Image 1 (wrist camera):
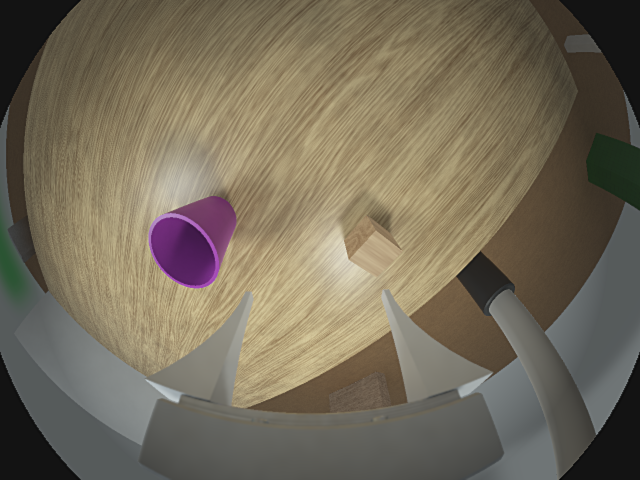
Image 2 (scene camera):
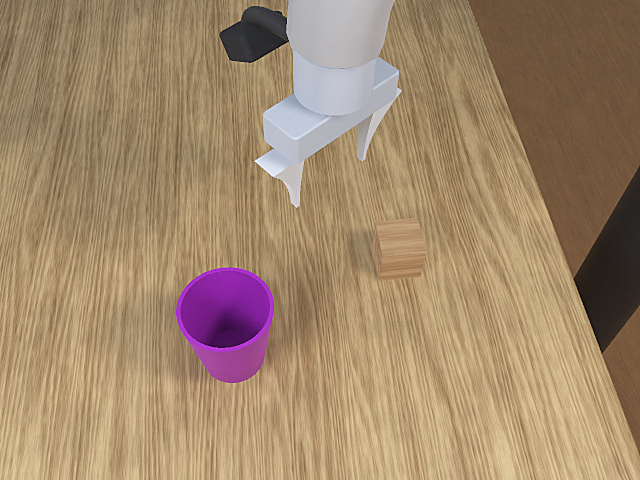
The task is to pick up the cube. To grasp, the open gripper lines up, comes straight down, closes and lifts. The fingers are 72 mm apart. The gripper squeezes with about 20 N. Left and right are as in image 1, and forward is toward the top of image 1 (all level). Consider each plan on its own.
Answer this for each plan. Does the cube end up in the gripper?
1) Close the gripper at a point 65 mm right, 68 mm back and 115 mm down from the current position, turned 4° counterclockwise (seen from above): No.
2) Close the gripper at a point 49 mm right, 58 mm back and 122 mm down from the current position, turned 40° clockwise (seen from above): No.
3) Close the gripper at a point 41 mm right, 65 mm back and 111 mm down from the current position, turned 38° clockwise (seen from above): No.
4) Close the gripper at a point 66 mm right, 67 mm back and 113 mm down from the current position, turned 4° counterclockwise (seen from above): No.
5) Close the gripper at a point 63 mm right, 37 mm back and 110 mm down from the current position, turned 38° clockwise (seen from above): Yes.
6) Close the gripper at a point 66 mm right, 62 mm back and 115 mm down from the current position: No.
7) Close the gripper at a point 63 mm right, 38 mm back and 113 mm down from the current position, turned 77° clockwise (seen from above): Yes.
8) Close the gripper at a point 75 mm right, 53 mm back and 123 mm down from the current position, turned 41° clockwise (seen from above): No.
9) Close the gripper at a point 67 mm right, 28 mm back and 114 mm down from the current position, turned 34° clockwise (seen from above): Yes.
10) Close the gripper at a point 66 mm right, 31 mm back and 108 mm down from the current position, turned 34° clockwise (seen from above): Yes.
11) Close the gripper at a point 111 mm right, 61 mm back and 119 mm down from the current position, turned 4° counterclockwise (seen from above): No.
